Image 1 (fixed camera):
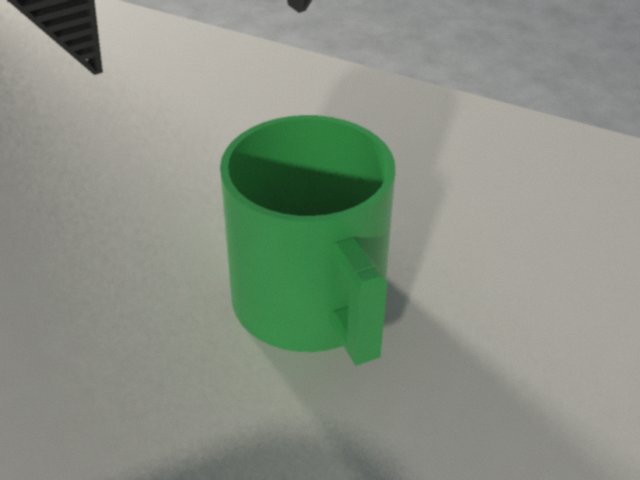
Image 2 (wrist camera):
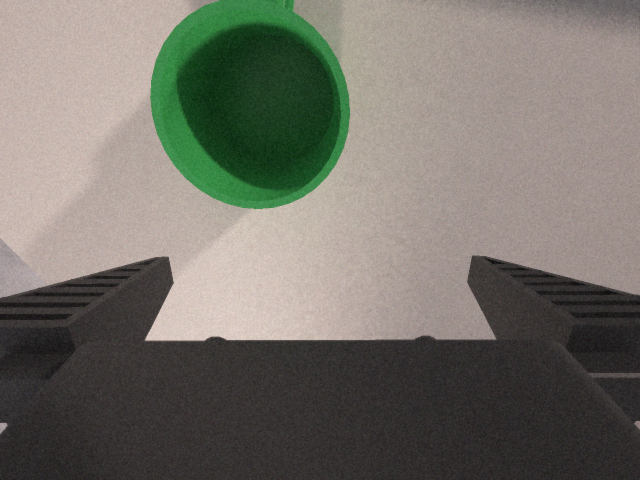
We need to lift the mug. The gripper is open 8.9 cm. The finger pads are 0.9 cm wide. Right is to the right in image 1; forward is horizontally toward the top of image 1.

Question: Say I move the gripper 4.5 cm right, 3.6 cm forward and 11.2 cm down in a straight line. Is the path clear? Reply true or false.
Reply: false
